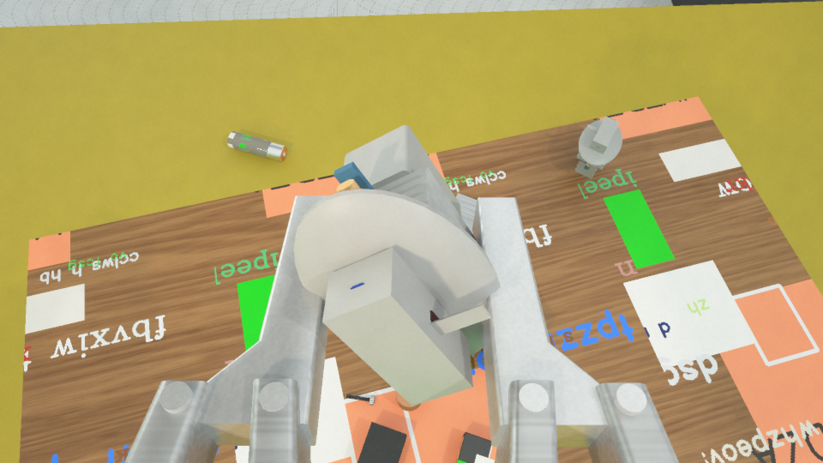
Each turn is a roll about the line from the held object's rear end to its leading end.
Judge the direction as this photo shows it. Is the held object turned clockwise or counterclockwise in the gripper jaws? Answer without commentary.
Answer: counterclockwise

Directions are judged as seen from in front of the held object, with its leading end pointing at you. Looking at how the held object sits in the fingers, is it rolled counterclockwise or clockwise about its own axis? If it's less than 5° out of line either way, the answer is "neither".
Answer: clockwise

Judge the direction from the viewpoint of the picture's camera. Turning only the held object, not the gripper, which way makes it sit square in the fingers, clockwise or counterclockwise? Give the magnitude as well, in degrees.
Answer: clockwise, 30°

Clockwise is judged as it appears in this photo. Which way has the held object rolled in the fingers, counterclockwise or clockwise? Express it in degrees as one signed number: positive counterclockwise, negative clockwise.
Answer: 30
